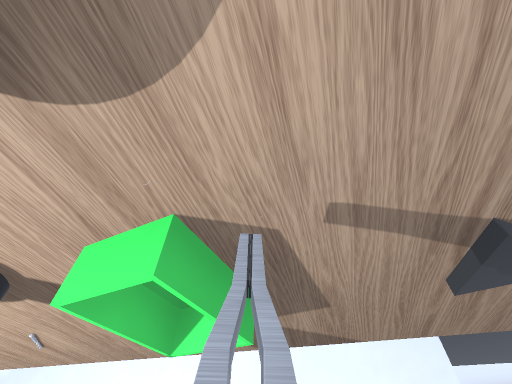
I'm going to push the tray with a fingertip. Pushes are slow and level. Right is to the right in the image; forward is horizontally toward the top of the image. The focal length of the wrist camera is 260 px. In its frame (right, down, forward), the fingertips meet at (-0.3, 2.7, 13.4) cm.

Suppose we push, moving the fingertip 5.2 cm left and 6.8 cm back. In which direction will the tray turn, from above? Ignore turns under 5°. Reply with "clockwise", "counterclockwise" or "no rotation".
no rotation

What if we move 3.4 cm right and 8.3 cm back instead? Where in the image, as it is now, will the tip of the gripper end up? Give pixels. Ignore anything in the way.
(298, 313)

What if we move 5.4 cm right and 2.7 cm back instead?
(343, 272)
